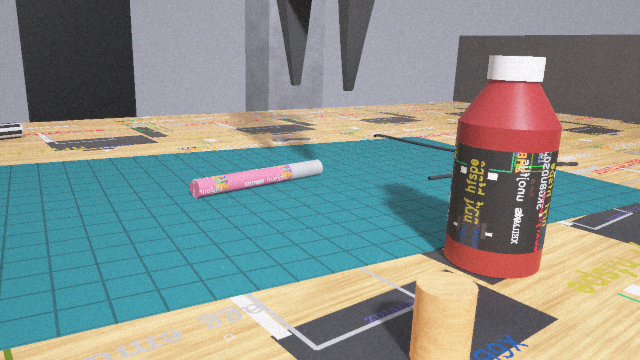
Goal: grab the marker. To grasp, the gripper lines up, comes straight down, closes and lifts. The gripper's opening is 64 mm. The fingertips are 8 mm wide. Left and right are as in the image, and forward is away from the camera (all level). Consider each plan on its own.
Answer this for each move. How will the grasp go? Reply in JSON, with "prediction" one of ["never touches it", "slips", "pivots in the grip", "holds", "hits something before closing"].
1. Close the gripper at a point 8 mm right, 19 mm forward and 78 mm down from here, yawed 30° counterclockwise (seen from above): {"prediction": "slips"}
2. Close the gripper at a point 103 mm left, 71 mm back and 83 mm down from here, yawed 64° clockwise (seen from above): {"prediction": "slips"}
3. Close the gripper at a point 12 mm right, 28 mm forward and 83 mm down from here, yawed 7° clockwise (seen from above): {"prediction": "never touches it"}
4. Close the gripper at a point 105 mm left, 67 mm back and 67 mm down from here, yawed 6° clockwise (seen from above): {"prediction": "never touches it"}
